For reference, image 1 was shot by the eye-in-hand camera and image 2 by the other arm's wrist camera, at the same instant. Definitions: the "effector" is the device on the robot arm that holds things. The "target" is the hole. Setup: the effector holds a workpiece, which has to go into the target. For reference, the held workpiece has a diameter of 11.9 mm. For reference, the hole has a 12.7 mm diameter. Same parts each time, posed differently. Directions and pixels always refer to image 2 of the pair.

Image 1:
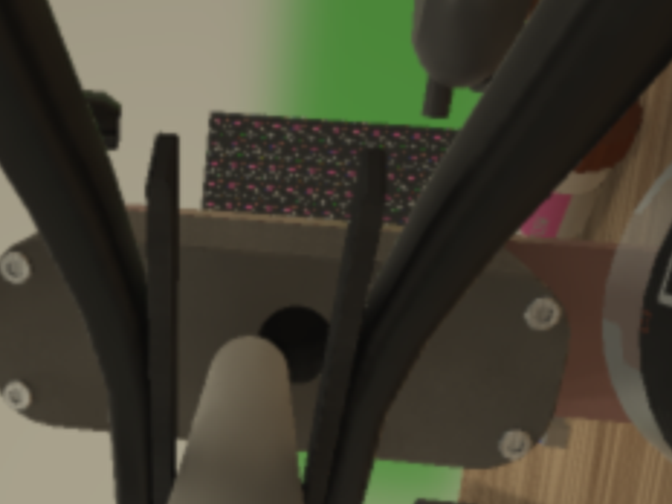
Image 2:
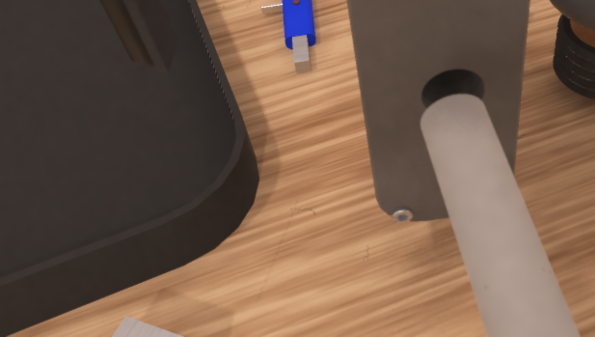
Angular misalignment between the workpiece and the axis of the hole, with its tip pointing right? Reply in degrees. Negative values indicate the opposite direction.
-4.8
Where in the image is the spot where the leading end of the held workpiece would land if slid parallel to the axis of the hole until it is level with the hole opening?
(441, 70)

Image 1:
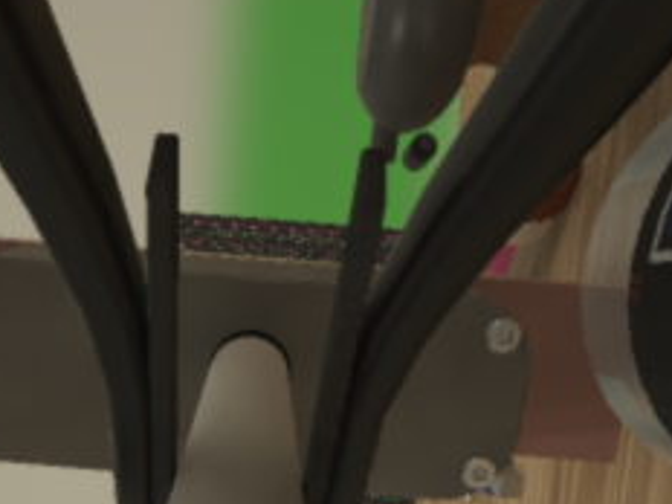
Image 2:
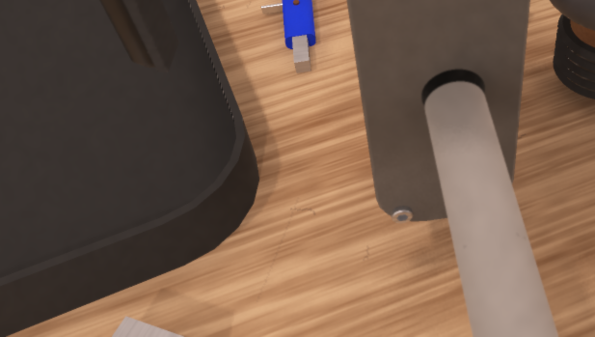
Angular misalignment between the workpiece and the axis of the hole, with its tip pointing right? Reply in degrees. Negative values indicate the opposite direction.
-0.1
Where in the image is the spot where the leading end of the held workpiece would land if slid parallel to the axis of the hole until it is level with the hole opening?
(452, 92)

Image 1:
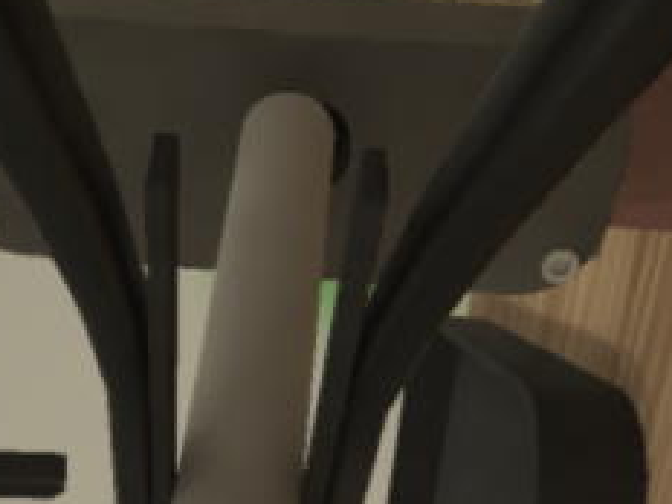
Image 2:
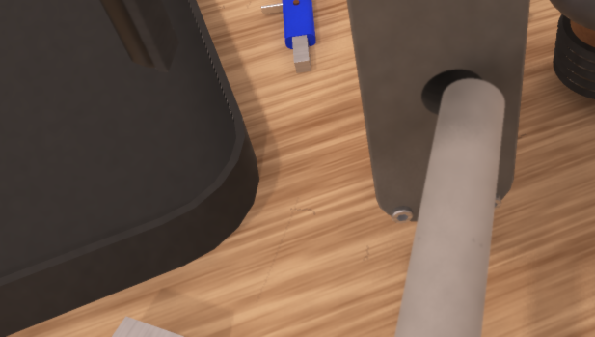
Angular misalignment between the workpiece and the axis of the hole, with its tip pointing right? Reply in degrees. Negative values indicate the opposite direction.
16.8
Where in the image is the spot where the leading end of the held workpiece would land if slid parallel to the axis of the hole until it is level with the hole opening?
(467, 82)

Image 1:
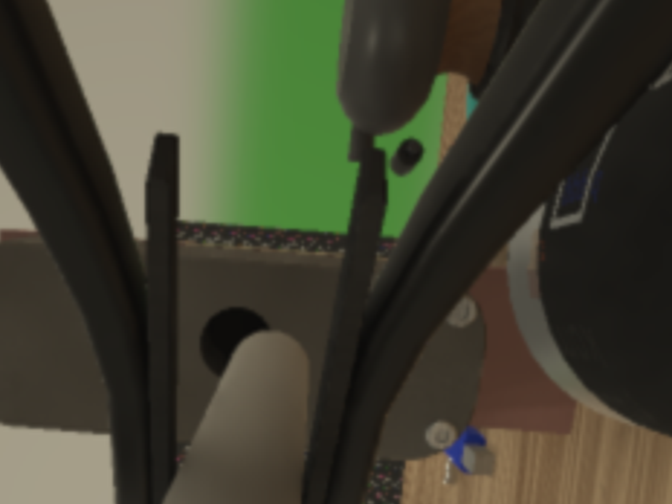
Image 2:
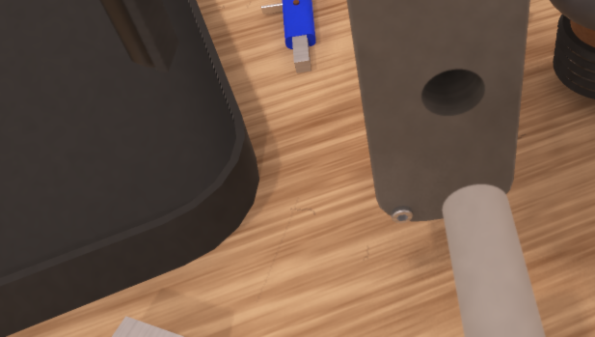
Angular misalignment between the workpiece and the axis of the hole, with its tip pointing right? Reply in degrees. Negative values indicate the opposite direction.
1.1
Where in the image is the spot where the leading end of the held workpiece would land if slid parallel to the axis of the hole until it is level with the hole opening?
(452, 113)

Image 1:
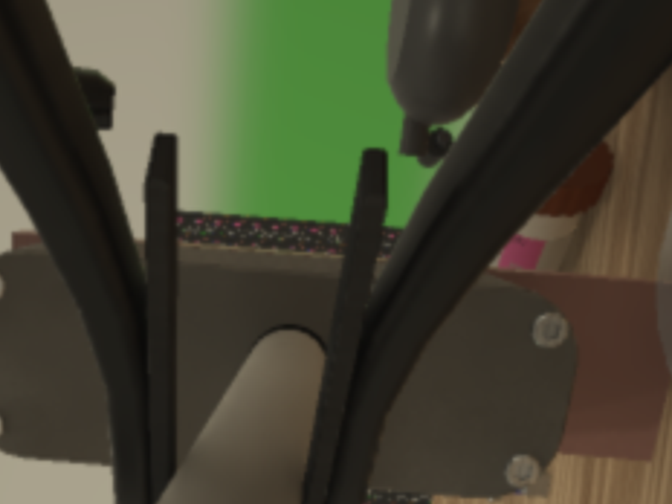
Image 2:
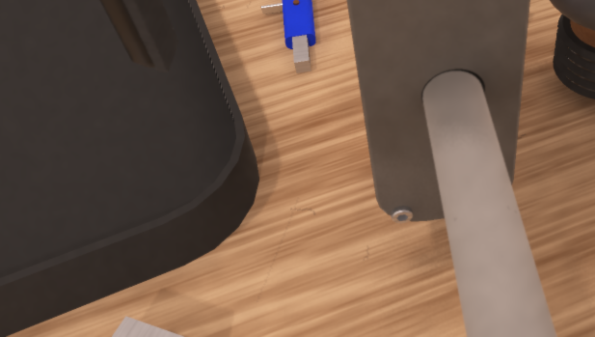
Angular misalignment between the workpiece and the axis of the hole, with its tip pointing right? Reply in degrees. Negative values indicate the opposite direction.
0.5
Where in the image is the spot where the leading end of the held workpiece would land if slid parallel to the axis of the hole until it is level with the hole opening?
(451, 92)

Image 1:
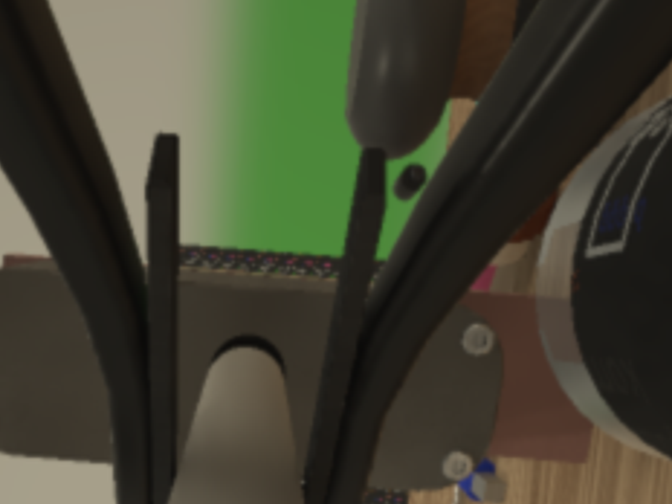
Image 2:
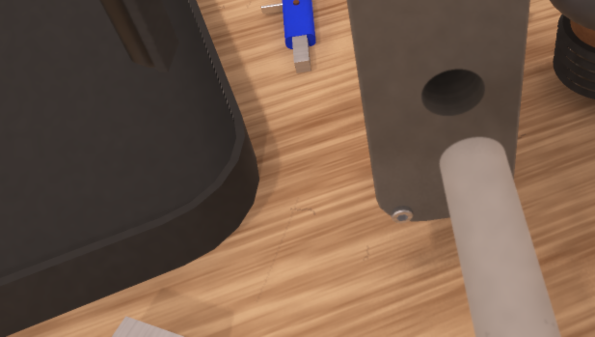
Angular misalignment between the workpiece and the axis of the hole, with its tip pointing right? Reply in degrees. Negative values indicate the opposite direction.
0.2
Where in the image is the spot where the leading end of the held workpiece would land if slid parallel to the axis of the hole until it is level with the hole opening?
(454, 92)
